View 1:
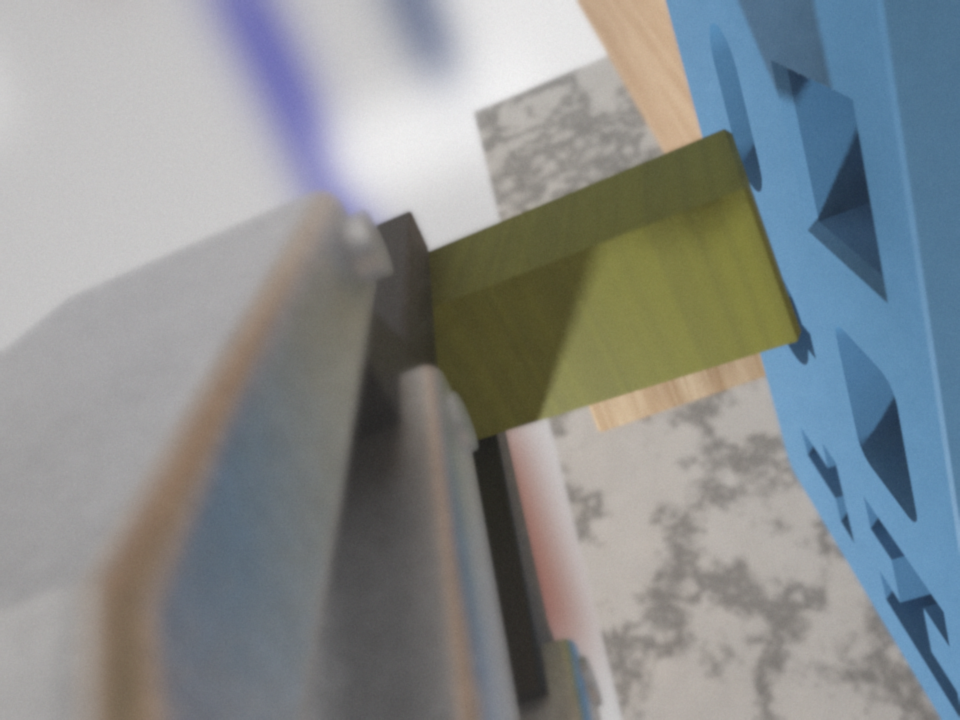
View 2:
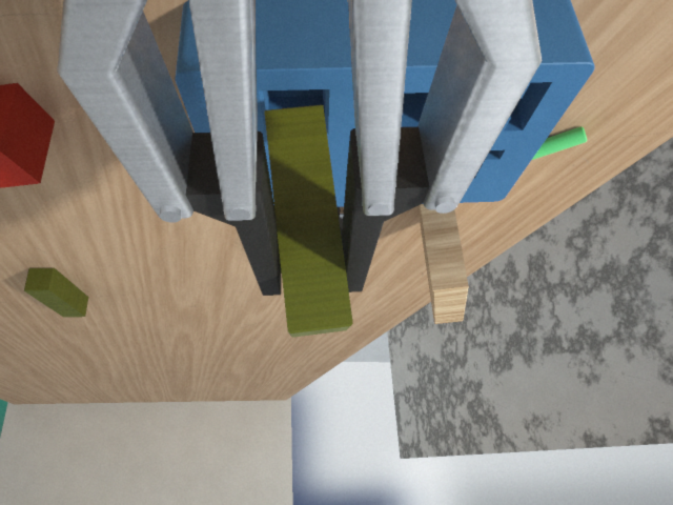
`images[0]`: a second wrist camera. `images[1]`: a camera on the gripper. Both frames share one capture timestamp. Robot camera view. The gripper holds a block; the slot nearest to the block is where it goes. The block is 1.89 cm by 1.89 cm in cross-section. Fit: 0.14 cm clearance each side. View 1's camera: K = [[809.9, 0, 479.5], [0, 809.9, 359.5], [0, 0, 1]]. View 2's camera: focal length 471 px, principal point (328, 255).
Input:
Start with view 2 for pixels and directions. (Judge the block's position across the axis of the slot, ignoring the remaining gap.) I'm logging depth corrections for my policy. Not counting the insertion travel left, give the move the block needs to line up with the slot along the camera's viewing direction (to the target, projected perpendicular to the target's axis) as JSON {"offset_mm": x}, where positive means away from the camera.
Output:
{"offset_mm": 8.3}
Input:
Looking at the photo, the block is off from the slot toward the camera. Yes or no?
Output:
Yes
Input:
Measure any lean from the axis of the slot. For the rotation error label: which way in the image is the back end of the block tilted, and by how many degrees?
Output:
Right, 5°
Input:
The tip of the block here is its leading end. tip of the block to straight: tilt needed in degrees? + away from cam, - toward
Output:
+11°
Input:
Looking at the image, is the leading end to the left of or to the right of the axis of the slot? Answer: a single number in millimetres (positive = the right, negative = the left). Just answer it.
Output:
-0.4
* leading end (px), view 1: (765, 228)
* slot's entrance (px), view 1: (826, 175)
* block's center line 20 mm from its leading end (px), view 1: (599, 288)
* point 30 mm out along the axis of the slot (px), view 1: (587, 265)
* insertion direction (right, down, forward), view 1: [0.93, -0.34, -0.16]
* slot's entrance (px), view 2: (295, 114)
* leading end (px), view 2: (294, 121)
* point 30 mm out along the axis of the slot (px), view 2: (297, 184)
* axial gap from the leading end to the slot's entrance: 10.1 mm
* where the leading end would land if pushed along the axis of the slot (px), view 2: (294, 98)
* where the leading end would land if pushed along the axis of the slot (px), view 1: (855, 195)
